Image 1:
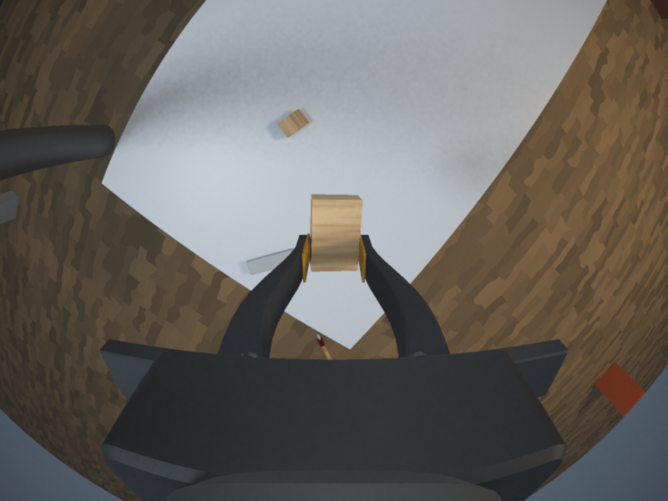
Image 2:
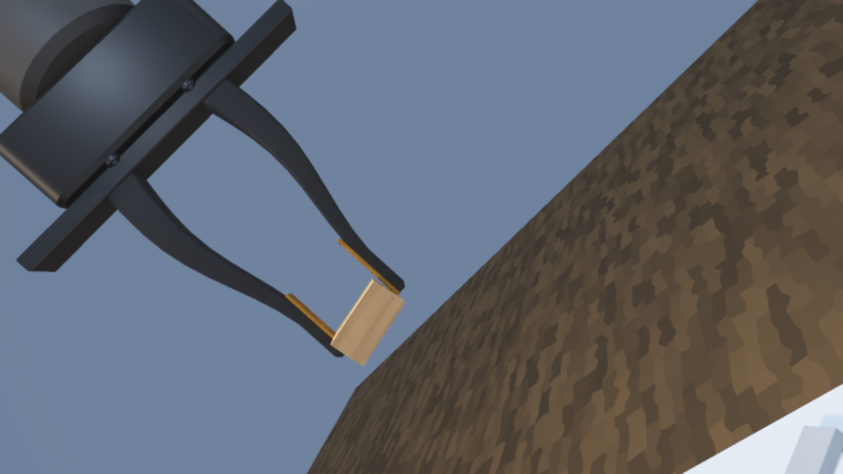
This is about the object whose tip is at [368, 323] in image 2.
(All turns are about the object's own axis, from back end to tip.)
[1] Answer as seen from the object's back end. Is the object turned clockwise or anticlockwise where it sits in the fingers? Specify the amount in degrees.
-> Clockwise, 8.0 degrees
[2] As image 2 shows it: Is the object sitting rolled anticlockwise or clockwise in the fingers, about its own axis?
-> Anticlockwise
